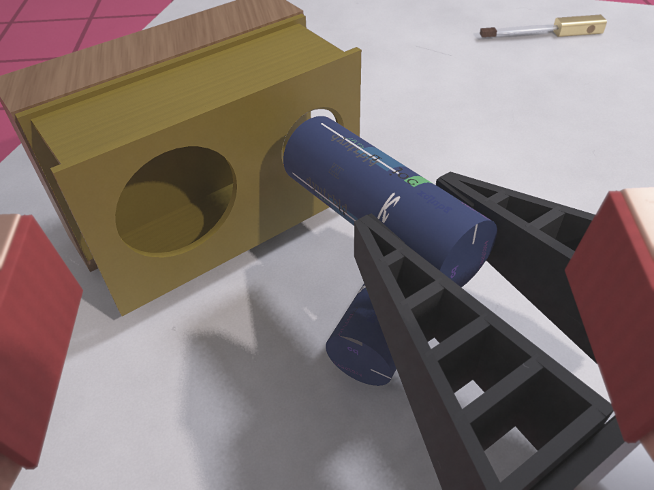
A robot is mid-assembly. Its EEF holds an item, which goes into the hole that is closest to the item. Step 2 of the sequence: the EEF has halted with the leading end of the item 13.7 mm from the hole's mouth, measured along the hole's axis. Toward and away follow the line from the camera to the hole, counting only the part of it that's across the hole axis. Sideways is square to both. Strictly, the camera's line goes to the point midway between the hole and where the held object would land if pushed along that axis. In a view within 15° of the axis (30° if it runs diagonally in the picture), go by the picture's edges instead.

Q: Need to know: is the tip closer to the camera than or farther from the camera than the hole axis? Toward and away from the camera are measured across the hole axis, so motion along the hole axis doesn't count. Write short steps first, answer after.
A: Tip at x=311, y=149, hole at x=313, y=142
Gap along the axis ≈ 13.7 mm
Pushed straight in, it lands at x=290, y=131
Its miss has a component of 25.2 px closer to the camera
Scale that way ≈ 1.81 px/mm
Offset = 25.2 / 1.81 = 13.9 mm
Answer: closer
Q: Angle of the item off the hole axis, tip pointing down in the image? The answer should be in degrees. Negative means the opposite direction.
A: 3
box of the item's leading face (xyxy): [283, 116, 338, 180]
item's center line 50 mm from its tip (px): x=411, y=219
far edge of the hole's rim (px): x=330, y=156
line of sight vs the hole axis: 48°
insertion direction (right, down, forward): [-0.60, -0.57, 0.56]
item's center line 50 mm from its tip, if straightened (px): x=405, y=226
